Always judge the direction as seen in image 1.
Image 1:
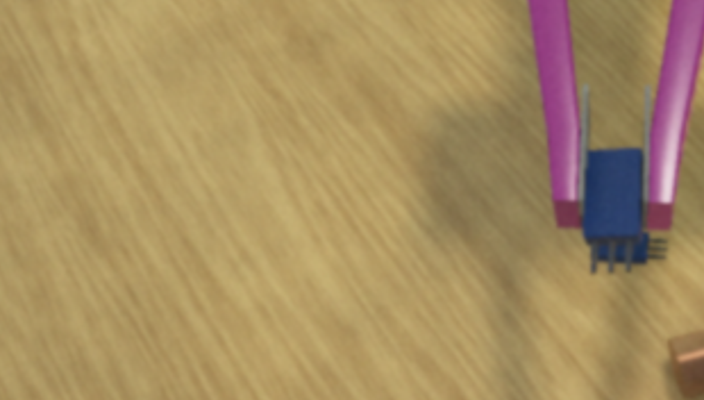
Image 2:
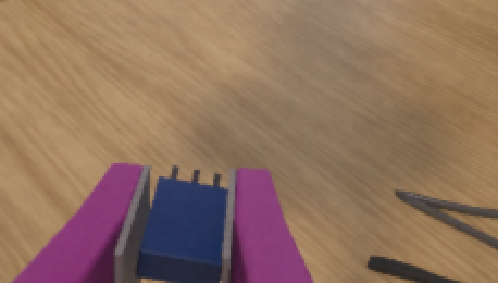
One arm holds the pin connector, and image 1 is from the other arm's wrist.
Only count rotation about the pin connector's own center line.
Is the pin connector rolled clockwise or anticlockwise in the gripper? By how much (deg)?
Anticlockwise, 8.9 degrees
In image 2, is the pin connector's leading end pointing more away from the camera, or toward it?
Away
